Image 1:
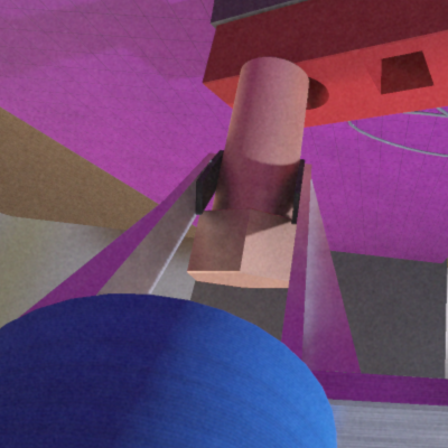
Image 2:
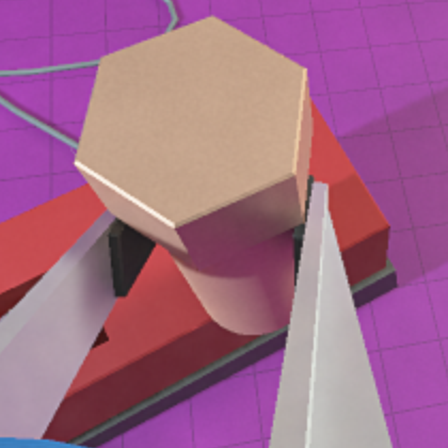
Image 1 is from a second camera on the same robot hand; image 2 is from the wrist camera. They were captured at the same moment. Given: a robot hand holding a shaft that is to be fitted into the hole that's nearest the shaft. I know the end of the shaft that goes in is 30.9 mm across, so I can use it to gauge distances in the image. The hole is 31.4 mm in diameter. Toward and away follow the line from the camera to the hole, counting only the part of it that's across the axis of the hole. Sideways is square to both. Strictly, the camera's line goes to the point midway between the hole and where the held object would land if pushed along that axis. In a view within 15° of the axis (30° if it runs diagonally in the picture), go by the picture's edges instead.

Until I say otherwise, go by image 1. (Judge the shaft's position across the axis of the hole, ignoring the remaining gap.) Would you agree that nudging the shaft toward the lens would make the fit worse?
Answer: Yes
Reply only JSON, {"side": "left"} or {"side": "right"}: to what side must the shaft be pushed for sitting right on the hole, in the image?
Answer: {"side": "right"}
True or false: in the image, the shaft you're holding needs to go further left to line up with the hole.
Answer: False
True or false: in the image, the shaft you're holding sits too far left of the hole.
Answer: True
